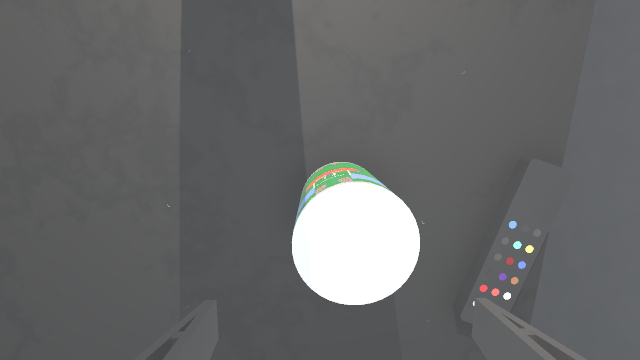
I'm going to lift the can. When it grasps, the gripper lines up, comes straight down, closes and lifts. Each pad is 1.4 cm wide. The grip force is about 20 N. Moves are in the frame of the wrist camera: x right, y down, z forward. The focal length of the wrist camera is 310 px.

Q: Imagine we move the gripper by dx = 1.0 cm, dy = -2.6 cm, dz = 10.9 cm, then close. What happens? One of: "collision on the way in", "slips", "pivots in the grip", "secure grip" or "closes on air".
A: secure grip

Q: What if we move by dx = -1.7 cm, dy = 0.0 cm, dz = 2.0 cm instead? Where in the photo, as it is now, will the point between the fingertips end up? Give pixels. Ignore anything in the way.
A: [299, 296]

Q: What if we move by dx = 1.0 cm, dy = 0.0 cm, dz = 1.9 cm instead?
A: [366, 297]

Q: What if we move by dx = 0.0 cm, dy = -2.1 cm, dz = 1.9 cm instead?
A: [341, 244]

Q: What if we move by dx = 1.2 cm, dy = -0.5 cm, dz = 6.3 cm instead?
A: [358, 257]

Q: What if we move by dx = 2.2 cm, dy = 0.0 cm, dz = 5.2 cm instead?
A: [379, 273]

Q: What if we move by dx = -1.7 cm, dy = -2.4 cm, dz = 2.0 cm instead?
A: [299, 237]

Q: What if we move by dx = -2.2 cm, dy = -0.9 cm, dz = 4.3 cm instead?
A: [293, 259]
